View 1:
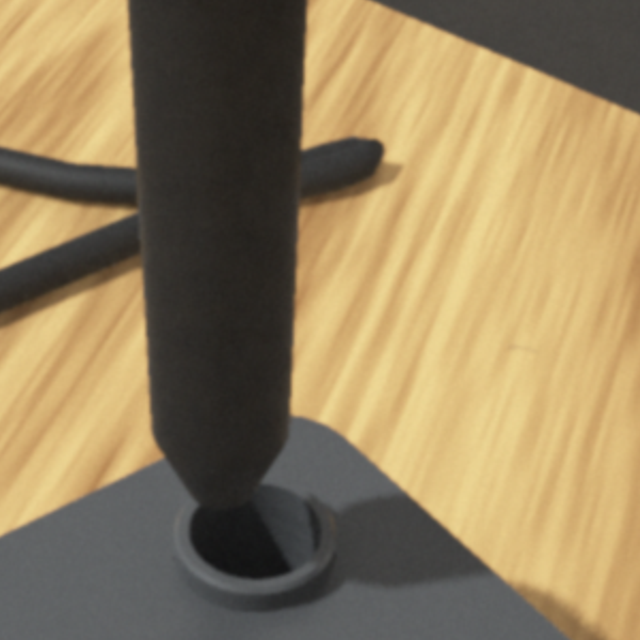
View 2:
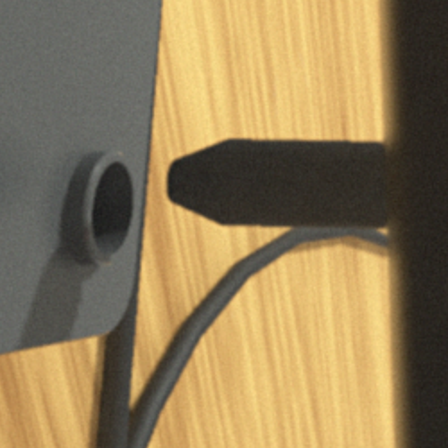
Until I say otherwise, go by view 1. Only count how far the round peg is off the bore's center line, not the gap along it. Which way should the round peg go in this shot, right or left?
It should go right.
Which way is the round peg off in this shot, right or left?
It's off to the left.
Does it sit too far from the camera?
No.
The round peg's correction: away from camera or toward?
Away from the camera.
